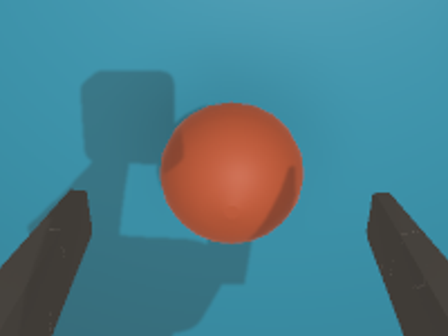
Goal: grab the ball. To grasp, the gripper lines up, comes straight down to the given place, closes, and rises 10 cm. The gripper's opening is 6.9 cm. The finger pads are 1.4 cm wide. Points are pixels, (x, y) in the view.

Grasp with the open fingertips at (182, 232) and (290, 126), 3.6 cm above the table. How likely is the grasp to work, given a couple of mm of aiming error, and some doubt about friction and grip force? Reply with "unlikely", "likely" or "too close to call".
likely
